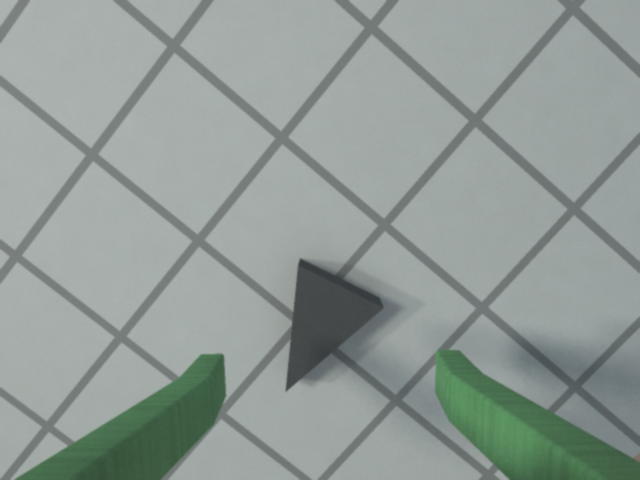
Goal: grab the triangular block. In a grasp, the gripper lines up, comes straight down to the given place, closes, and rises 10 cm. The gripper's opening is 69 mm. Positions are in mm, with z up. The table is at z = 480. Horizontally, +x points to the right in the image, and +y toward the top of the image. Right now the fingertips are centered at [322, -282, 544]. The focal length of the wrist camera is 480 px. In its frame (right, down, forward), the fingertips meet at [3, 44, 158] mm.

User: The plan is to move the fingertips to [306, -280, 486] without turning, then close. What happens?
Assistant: A finger hits the triangular block on the way in.

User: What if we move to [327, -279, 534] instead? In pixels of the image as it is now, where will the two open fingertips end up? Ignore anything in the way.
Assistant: [244, 355] and [442, 352]

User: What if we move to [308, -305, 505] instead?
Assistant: [212, 386] and [377, 384]
